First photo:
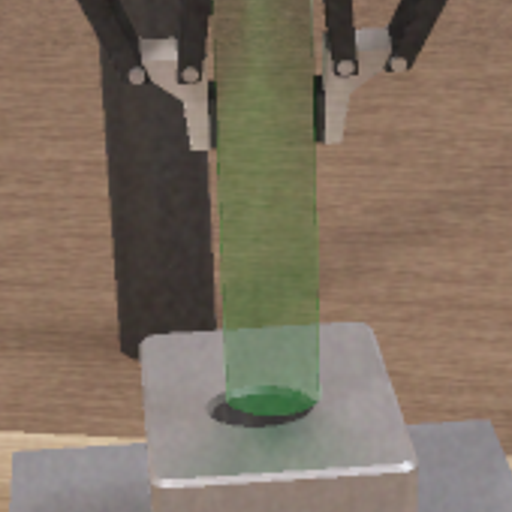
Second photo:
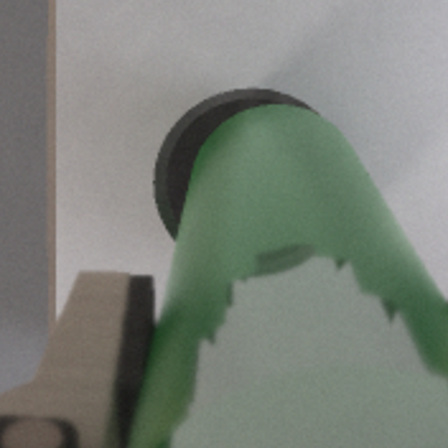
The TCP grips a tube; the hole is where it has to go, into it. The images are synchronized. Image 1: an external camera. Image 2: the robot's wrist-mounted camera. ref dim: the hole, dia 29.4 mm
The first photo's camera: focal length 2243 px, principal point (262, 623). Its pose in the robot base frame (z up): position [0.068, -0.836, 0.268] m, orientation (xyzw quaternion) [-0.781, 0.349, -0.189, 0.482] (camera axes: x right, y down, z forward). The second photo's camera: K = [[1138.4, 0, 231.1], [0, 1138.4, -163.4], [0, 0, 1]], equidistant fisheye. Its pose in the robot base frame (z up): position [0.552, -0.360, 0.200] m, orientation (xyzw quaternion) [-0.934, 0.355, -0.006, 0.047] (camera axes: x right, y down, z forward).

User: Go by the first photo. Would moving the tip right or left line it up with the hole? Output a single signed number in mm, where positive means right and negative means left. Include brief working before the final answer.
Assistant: Tip at (273, 400), hole at (259, 406)
Gap along the axis ≈ 1.5 mm
Pushed straight in, it lands at (273, 405)
Its miss has a component of 13.6 px right
Scale that way ≈ 3.27 px/mm
Offset = 13.6 / 3.27 = 4.2 mm
So: -4.2
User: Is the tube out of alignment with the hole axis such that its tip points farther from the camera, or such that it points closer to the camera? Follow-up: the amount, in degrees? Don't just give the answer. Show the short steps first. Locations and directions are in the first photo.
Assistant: If it were straight, the tube would be seen about 68° from end-on
It's seen about 69° from end-on
Its rear end leans 69 - 68 = 1° farther from the camera, so its tip points closer to the camera
So: 1° closer
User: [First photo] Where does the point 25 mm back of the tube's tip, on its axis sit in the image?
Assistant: (271, 322)
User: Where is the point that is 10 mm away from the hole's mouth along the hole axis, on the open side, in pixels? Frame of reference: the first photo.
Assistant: (258, 375)
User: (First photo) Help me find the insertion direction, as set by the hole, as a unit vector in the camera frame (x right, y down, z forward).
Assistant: [0.04, 0.88, 0.46]
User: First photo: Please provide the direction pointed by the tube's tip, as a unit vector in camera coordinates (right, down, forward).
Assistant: [0.03, 0.89, 0.45]
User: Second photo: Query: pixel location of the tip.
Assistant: (276, 187)
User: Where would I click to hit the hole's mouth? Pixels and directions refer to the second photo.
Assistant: (251, 184)
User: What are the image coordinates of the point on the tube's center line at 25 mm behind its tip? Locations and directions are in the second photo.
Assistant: (281, 220)
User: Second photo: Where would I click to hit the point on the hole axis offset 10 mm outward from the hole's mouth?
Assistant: (251, 197)
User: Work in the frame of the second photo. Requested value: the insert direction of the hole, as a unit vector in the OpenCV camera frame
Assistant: [0.02, 0.09, 1.00]
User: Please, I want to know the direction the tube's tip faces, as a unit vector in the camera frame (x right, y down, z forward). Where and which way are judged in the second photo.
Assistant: [0.01, 0.11, 0.99]
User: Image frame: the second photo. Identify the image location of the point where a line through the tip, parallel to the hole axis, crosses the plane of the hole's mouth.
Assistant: (276, 185)
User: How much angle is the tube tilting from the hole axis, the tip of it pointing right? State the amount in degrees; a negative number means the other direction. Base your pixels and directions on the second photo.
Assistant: -1
